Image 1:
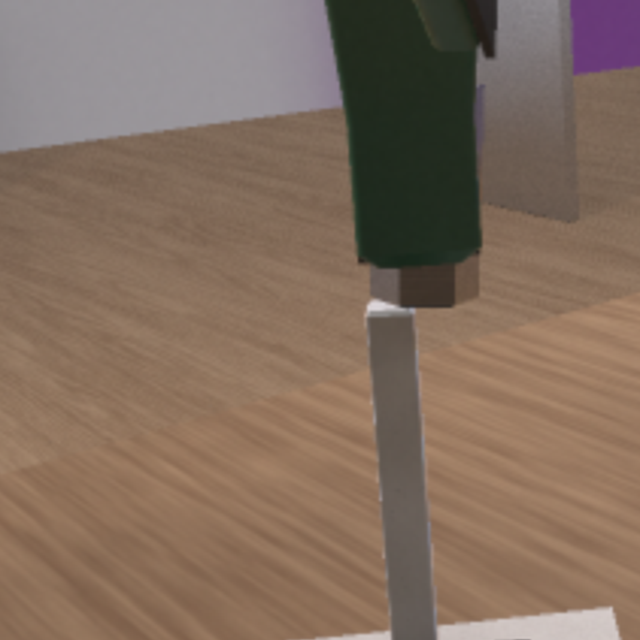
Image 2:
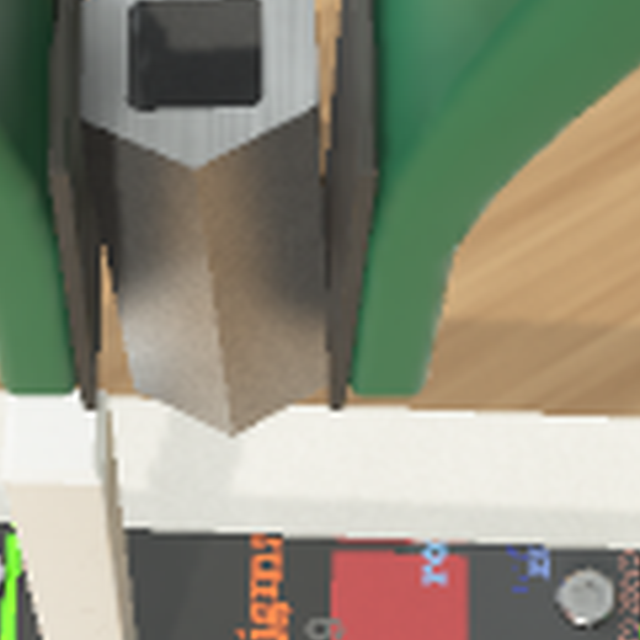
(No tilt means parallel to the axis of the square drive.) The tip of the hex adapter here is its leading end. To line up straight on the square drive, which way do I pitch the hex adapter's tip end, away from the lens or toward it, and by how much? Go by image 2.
Away from the lens, 5°

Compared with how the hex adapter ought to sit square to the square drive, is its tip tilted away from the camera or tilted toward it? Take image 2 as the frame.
Toward it

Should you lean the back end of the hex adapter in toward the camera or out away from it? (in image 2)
toward

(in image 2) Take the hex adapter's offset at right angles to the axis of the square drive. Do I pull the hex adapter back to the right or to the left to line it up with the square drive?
left

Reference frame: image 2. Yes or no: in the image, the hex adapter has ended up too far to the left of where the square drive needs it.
No

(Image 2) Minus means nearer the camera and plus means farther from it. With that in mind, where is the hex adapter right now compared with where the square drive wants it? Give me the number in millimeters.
+3.7 mm

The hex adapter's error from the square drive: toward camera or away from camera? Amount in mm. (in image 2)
Away from camera, 3.7 mm.

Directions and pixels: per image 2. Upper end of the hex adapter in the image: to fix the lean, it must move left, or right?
right

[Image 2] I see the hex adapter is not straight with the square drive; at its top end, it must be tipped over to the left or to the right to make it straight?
It must be tipped to the right.

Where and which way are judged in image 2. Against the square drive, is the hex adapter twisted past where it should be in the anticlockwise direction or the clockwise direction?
anticlockwise
